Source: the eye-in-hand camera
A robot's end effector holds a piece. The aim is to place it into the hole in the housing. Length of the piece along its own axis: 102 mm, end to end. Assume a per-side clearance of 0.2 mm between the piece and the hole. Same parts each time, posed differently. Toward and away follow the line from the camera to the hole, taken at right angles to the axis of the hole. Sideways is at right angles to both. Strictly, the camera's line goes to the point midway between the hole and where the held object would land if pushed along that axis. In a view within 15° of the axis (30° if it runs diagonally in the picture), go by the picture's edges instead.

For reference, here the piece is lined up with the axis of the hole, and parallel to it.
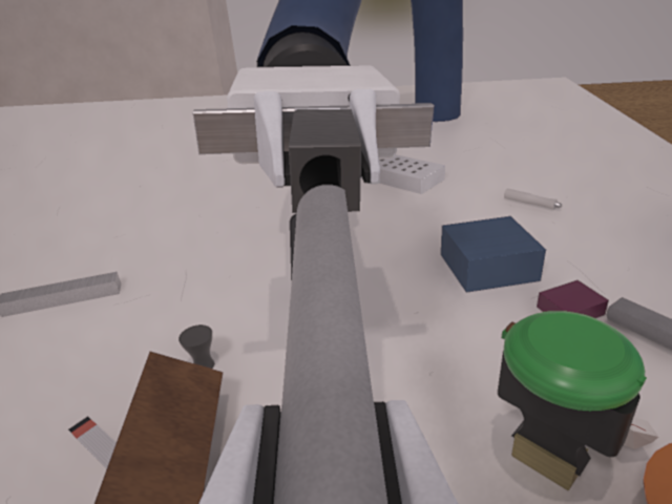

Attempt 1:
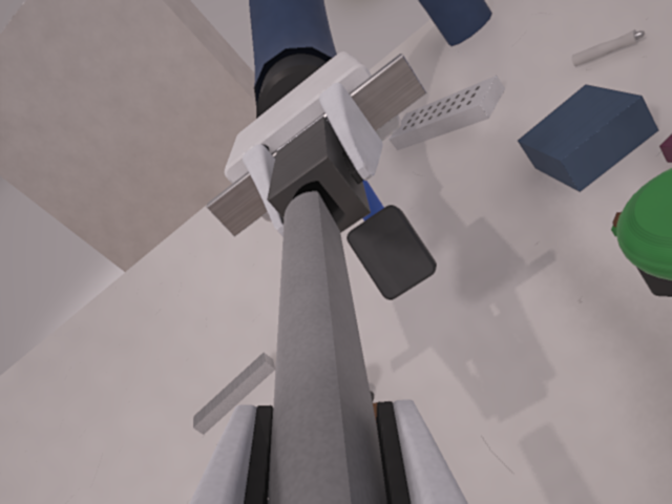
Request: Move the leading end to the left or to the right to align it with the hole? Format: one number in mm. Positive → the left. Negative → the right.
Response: -1.6

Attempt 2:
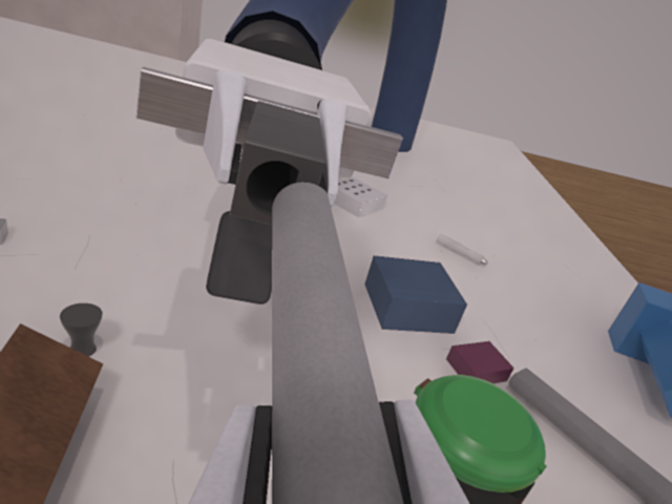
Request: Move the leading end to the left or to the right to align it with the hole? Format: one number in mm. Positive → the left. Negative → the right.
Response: 7.7

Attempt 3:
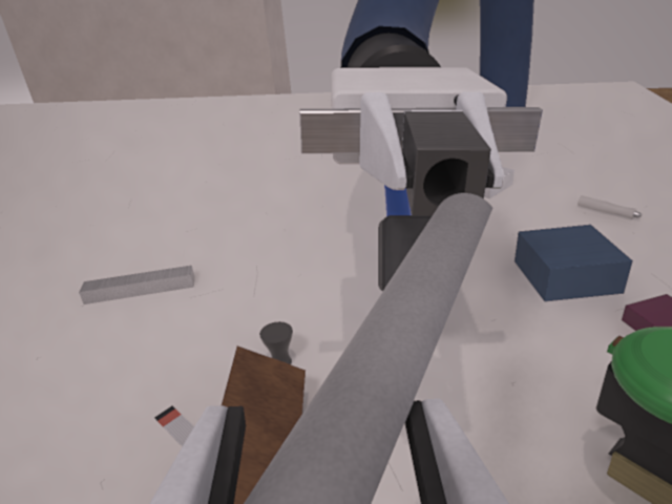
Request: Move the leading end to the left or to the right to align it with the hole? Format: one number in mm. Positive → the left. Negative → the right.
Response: -0.1

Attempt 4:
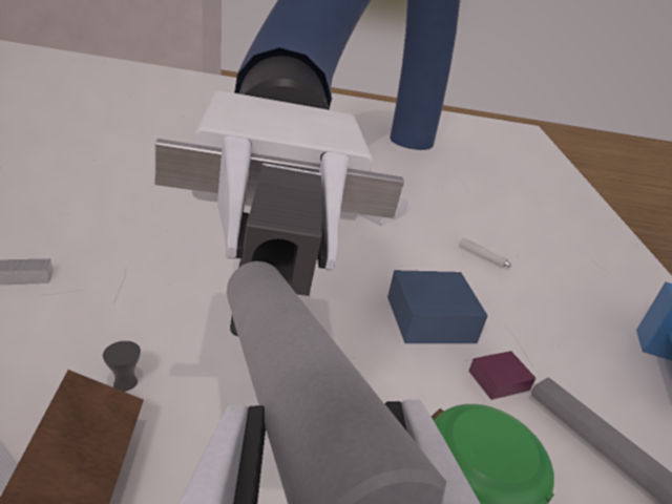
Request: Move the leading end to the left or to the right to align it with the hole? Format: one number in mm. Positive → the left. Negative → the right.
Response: -5.6

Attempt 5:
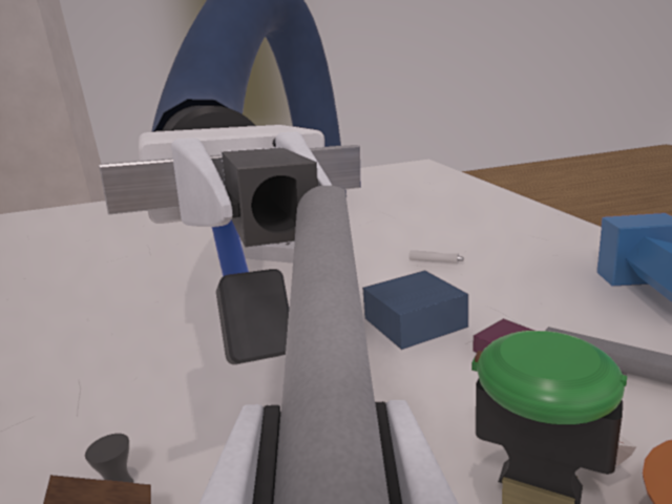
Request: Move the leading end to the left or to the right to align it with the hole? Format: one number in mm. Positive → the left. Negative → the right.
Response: 11.5

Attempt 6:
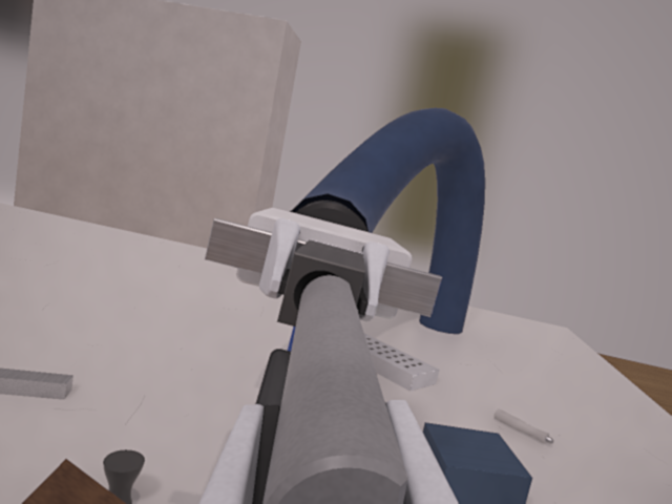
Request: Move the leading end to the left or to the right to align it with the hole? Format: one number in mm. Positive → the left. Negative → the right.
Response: 3.0

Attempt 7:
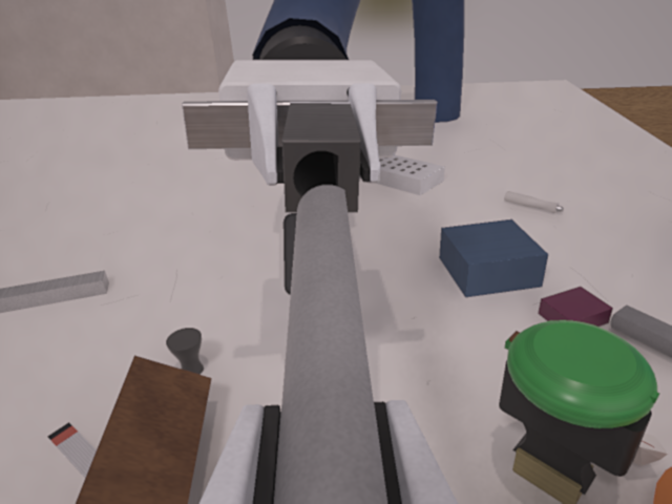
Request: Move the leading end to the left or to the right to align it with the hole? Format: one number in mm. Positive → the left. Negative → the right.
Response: 1.2
